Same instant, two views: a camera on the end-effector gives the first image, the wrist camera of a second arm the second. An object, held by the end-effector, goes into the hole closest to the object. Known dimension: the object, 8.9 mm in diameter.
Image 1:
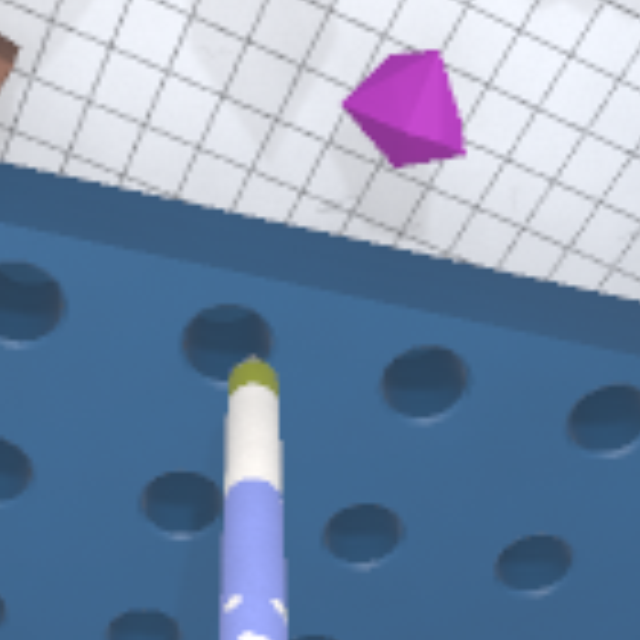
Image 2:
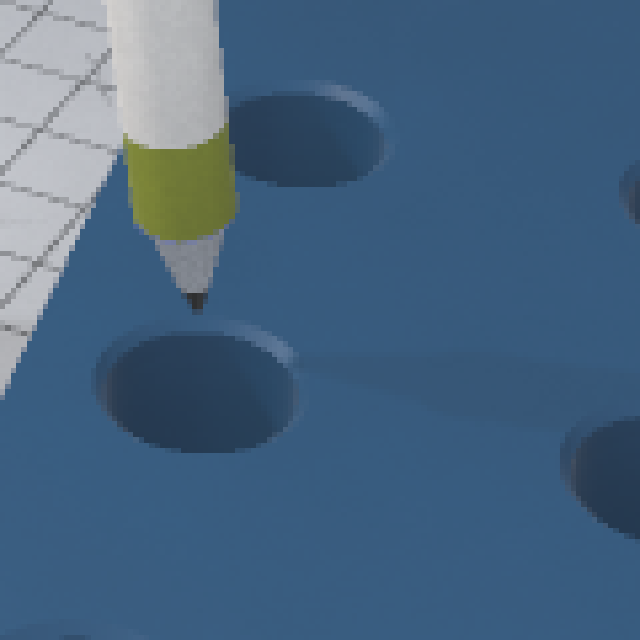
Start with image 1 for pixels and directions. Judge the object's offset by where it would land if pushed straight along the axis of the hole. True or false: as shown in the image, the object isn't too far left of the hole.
True
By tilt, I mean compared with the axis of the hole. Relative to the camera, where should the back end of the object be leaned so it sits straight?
Away from the camera
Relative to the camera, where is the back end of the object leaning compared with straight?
Toward the camera
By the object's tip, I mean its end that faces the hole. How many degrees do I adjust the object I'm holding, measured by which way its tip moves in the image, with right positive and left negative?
-2°
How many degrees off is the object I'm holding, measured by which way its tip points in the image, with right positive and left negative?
2°
